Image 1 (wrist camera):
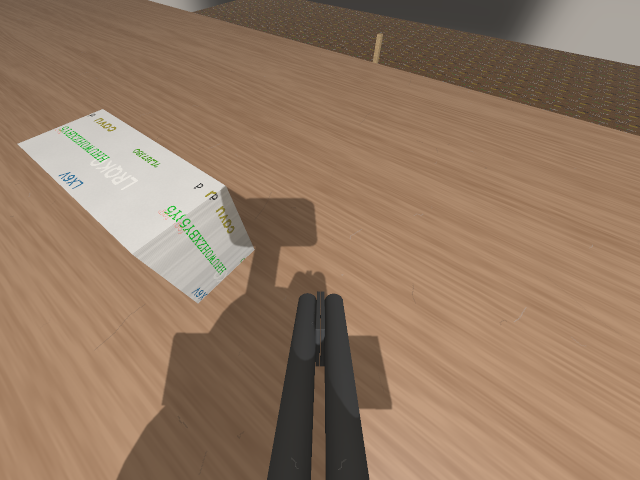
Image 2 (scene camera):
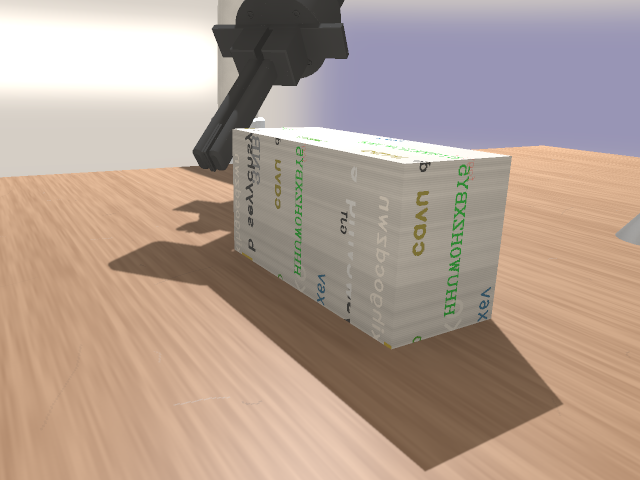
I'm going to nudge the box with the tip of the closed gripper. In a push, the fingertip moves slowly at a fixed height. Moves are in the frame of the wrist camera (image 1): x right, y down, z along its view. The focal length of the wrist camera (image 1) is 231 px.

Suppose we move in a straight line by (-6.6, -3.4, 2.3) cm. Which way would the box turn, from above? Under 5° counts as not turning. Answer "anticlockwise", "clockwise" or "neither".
neither

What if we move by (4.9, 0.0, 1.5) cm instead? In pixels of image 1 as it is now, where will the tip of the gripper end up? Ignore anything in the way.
(417, 298)

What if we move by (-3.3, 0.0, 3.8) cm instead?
(265, 288)

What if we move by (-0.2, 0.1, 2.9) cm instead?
(316, 293)

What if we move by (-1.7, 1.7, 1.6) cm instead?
(286, 330)
